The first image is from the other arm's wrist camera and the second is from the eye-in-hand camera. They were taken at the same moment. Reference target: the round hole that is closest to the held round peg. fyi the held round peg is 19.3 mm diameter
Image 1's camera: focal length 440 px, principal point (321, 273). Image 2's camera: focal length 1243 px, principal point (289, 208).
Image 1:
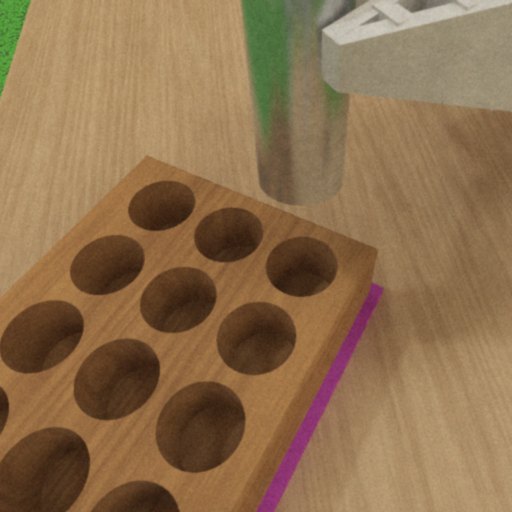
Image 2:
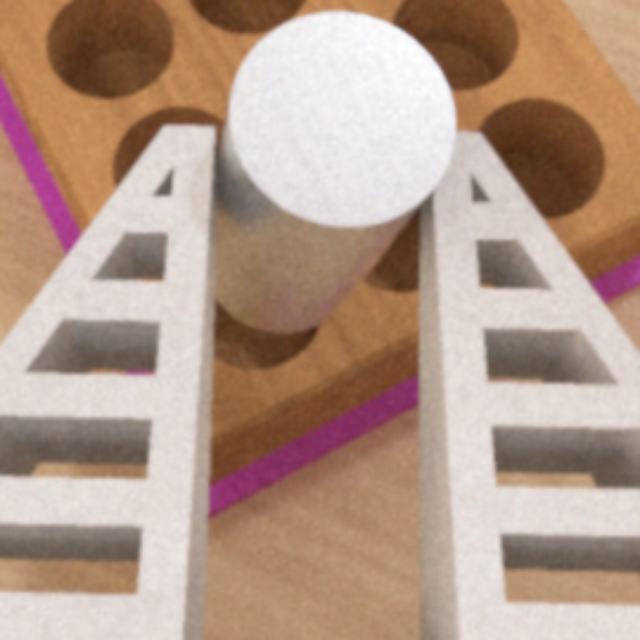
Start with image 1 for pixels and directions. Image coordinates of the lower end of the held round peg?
(301, 177)
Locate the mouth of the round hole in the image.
(301, 265)
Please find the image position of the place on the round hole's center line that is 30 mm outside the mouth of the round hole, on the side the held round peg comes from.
(297, 189)
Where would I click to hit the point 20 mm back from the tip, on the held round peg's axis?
(300, 92)
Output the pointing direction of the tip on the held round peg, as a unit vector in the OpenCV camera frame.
[-0.02, 0.65, 0.76]
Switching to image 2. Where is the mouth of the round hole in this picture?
(254, 301)
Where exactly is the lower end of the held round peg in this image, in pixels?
(281, 253)
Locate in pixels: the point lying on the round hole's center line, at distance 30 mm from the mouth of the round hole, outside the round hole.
(250, 223)
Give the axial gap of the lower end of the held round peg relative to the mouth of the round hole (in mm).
29
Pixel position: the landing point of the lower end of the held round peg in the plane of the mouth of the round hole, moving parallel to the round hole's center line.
(281, 324)
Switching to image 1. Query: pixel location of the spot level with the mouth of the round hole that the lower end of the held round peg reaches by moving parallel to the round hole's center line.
(304, 250)
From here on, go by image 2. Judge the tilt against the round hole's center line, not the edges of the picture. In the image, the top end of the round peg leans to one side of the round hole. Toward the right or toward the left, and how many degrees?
Toward the right, 6.3°
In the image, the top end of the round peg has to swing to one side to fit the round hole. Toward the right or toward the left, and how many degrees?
Toward the left, 6.3°
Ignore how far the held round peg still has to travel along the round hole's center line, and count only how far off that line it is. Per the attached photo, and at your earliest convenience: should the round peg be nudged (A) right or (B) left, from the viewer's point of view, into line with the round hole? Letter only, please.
B
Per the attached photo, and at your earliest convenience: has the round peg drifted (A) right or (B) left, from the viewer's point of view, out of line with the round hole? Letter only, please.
A
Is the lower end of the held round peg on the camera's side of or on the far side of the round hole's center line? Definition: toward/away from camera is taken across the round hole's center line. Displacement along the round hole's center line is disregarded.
camera's side
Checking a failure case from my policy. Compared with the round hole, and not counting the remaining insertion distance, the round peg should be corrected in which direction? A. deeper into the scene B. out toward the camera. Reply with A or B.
A
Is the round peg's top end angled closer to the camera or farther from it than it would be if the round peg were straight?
It's angled closer to the camera.
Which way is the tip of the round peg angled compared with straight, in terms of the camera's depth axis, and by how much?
Away from the camera, 5.8°
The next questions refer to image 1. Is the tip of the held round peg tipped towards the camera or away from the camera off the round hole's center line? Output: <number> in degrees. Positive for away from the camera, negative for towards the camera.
-8.4
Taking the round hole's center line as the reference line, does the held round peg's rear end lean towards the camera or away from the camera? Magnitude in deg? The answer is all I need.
8.4° away
